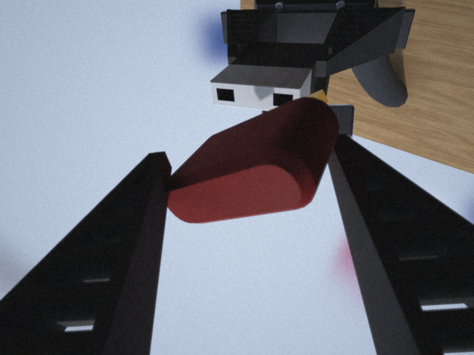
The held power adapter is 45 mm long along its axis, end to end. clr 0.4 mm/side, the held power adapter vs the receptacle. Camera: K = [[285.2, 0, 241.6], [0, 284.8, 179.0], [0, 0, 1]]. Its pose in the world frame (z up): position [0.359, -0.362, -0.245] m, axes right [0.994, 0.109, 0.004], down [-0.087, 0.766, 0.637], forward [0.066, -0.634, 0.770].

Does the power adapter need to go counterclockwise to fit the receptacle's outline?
No

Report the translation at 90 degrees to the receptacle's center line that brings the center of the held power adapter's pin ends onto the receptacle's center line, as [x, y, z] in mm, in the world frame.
[-12.2, -6.3, 1.5]

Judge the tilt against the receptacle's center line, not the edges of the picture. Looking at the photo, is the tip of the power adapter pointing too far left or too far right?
It's pointing too far right.

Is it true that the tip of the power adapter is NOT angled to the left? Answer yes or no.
yes

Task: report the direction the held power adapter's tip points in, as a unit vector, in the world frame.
[0.52, -0.84, 0.14]

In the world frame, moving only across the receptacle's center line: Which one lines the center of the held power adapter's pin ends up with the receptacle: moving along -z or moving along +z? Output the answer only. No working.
+z

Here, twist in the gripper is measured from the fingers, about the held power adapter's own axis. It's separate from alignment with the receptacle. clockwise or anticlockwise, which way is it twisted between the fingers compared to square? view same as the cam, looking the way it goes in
anticlockwise

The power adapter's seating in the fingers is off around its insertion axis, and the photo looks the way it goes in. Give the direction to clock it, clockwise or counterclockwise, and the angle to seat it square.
clockwise, 28°

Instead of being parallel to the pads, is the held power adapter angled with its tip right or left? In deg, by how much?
Right, 26°

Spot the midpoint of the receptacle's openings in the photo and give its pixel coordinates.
(253, 97)

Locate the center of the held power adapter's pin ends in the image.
(285, 111)

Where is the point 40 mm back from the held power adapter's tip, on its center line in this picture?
(230, 186)

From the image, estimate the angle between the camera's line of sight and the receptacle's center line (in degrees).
32°

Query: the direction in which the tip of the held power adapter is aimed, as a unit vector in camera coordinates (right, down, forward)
[0.42, -0.60, 0.68]

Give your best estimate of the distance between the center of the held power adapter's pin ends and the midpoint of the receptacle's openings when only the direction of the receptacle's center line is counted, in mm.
7 mm

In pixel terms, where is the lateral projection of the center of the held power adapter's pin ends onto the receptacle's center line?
(246, 106)

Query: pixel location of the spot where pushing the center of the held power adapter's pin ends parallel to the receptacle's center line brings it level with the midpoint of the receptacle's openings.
(290, 101)
